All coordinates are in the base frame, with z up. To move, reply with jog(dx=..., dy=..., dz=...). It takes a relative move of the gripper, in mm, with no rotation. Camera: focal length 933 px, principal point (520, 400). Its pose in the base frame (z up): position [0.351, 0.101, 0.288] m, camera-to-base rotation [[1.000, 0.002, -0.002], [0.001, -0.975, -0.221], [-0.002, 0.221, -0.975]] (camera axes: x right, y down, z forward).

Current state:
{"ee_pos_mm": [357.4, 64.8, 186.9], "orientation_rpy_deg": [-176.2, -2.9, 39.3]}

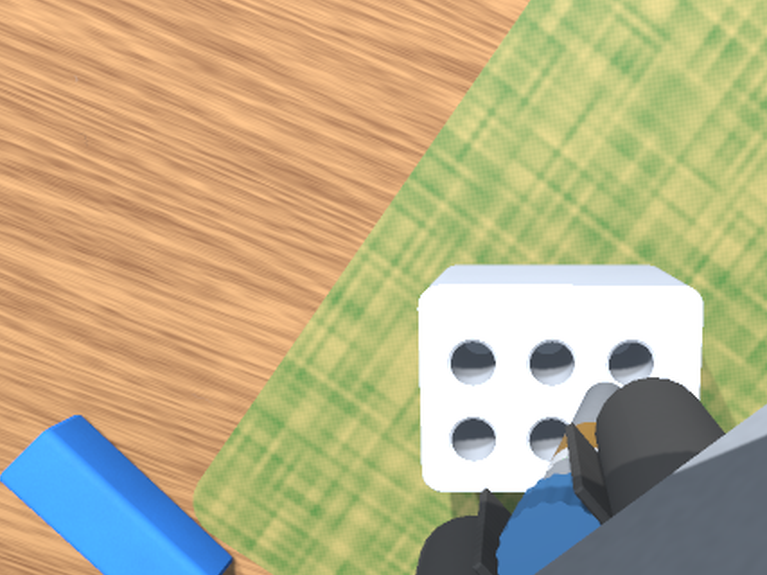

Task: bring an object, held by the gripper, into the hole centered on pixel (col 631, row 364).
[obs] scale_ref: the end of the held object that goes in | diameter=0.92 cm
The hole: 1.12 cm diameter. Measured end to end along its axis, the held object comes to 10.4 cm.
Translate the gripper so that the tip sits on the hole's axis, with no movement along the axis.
jog(dx=9.9, dy=0.4, dz=0.0)
